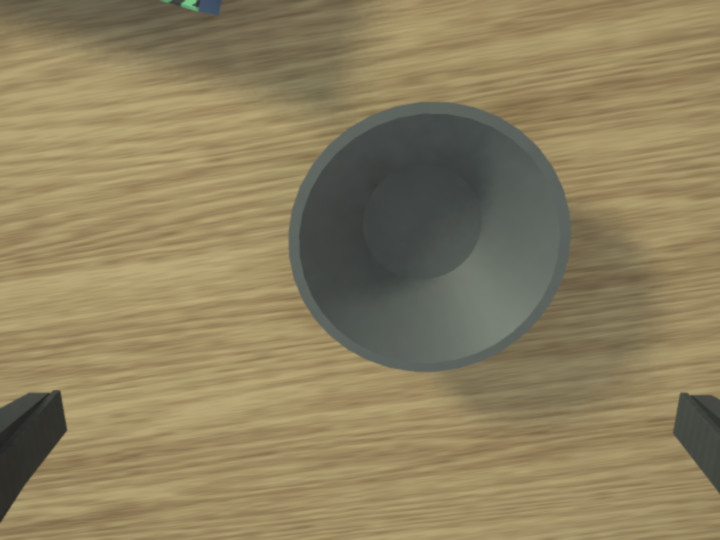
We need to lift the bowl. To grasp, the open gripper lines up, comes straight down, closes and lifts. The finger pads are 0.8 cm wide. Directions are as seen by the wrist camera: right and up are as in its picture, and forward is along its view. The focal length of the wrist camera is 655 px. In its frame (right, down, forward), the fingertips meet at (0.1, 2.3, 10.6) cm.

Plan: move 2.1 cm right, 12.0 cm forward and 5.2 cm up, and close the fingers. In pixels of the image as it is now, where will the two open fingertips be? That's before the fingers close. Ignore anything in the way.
(281, 186) and (568, 186)

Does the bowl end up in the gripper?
Yes.

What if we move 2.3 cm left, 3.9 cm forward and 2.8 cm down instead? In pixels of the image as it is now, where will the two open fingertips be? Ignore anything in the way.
(43, 497) and (487, 500)

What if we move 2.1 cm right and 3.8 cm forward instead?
(237, 373) and (688, 374)

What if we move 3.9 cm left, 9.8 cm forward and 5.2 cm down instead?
(79, 509) and (397, 511)

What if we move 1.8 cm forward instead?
(108, 389) and (628, 391)

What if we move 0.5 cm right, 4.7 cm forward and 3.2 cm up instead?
(177, 229) and (600, 230)

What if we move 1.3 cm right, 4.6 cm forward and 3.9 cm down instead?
(208, 535) and (634, 538)
